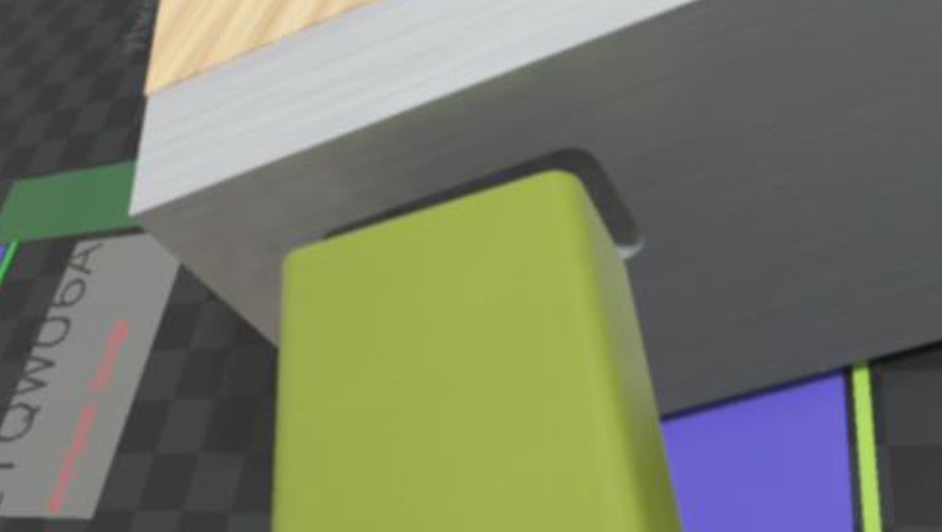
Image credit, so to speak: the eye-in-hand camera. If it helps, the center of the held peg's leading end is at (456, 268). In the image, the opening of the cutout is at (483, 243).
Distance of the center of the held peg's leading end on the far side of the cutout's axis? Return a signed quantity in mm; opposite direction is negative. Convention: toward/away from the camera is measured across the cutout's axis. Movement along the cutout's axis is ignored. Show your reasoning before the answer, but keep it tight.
Leading end at (456, 268), cutout at (483, 243)
Gap along the axis ≈ 10.2 mm
Pushed straight in, it lands at (450, 204)
Its miss has a component of 42.2 px nearer to the camera
Scale that way ≈ 4.55 px/mm
Offset = 42.2 / 4.55 = 9.3 mm
So: -9.3

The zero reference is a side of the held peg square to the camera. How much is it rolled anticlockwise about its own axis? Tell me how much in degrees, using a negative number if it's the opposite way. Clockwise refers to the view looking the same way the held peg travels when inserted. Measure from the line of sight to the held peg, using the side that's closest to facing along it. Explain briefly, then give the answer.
Across its leading end, its midline runs from (318, 308) to (604, 225)
Square to the camera, that would run from (303, 281) to (610, 255)
So it's rolled about 19° anticlockwise
So: 19

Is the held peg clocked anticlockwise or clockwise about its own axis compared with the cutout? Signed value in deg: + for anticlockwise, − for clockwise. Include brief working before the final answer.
Across its leading end, its midline runs from (318, 308) to (604, 225)
Matched to the cutout, that would run from (322, 312) to (601, 220)
So it's rolled about 3° clockwise
So: -3

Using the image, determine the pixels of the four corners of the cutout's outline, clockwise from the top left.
(309, 237), (585, 139), (652, 250), (398, 330)

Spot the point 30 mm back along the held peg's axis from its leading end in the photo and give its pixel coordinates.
(477, 500)

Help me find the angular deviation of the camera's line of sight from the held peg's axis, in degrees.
55°

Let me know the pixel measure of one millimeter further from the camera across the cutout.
4.4

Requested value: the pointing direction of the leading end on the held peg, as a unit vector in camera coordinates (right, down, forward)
[-0.03, -0.70, 0.71]

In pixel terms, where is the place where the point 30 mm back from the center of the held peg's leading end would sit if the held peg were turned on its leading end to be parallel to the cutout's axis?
(477, 500)

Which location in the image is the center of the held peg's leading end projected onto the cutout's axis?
(490, 306)

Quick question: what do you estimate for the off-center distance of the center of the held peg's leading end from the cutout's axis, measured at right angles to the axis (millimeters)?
10.0 mm
